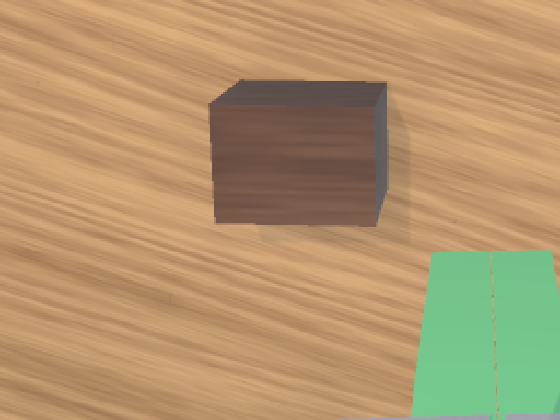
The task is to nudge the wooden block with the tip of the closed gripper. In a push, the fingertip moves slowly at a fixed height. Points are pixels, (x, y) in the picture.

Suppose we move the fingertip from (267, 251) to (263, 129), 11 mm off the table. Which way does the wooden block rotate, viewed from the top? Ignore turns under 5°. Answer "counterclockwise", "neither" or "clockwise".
clockwise
